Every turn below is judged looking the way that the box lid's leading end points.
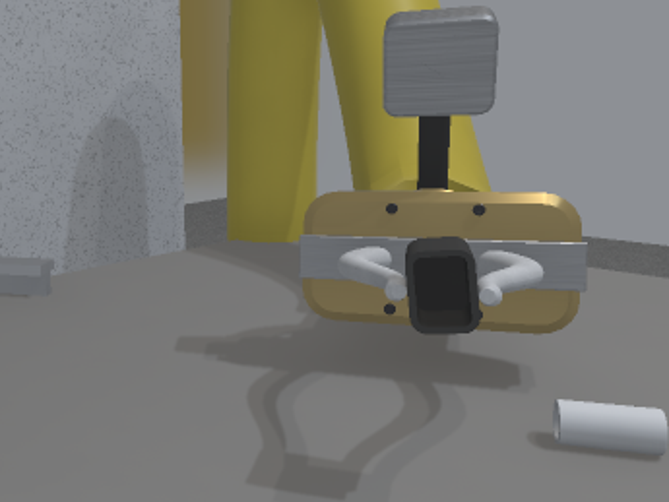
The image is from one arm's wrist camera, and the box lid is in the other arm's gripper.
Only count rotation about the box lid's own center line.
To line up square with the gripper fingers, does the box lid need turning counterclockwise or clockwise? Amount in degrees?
Counterclockwise, 6°
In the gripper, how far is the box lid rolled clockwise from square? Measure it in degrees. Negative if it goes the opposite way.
6
